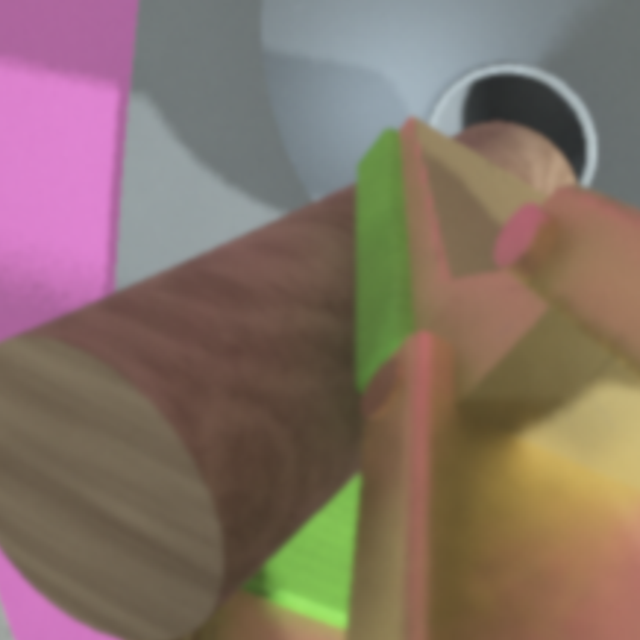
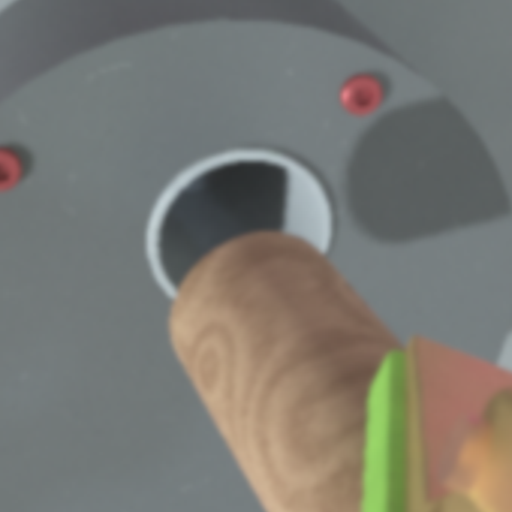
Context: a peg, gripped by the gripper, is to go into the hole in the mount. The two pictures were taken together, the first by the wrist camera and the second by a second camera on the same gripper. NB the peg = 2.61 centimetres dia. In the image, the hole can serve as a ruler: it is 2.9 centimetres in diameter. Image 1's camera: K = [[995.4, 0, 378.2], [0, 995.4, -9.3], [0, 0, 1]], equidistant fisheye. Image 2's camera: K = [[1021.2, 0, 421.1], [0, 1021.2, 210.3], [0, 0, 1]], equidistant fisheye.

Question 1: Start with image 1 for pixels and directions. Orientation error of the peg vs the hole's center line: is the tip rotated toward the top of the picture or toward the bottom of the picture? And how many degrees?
Down, 3°
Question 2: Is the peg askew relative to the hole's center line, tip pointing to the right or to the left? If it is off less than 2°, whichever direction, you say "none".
Right
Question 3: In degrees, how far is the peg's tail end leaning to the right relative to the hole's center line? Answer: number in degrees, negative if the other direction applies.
-6
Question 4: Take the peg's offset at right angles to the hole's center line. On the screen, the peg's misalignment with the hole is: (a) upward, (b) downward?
(b) downward
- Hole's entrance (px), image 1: (508, 150)
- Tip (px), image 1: (500, 202)
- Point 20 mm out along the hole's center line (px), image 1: (485, 179)
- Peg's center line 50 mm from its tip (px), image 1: (364, 303)
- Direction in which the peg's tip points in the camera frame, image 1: [0.42, -0.04, 0.91]
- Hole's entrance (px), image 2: (242, 238)
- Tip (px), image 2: (255, 310)
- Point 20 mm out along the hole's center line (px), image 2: (273, 300)
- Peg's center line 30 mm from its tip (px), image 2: (343, 434)
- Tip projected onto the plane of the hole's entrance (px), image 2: (219, 233)
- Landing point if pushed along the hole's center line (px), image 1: (526, 164)
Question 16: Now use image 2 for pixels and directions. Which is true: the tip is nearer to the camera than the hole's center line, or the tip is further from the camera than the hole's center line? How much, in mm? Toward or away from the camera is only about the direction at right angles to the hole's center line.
Nearer, 2.8 mm
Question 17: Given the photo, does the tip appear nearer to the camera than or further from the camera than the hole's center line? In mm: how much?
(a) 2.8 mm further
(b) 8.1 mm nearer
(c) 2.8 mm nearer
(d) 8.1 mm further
c
